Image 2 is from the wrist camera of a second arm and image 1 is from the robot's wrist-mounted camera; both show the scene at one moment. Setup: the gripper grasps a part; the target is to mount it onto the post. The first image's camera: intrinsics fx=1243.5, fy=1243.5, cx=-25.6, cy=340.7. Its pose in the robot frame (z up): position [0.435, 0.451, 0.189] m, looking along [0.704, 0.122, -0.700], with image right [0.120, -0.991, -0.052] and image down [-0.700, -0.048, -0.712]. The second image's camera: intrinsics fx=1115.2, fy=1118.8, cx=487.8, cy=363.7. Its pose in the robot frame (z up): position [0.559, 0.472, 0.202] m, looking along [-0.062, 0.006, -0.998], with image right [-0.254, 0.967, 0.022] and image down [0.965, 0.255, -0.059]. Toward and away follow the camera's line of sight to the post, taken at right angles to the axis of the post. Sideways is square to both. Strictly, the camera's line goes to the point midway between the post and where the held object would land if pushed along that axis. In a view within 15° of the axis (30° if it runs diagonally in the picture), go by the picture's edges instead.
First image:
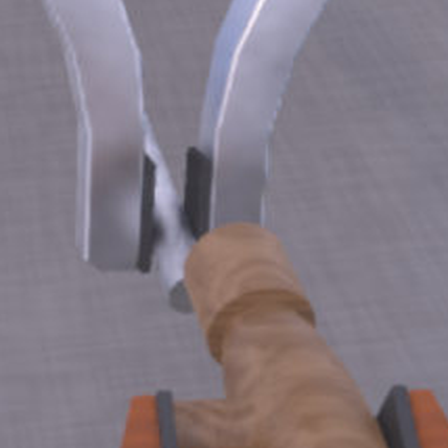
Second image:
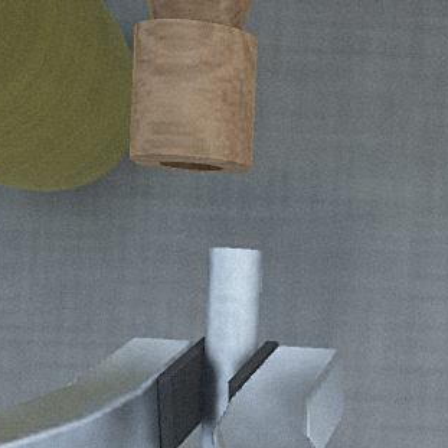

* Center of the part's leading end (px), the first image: [232, 264]
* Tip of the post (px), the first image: [191, 295]
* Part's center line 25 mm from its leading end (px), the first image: [295, 413]
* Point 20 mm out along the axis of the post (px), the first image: [230, 404]
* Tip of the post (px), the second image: [236, 249]
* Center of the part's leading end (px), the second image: [191, 166]
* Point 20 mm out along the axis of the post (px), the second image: [245, 54]
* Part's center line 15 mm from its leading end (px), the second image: [198, 6]
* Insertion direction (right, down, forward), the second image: [-0.06, 1.00, 0.05]
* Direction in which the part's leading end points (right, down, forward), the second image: [-0.06, 1.00, 0.05]
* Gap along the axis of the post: 0.73 cm
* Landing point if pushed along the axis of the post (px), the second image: [188, 242]
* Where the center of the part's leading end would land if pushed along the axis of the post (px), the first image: [217, 228]
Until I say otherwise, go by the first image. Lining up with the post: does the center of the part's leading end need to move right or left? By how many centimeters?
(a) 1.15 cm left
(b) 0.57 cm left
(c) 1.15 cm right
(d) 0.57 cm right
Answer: b
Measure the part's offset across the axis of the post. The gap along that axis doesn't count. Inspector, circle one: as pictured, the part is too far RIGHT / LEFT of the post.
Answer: Right
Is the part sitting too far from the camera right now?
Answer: No
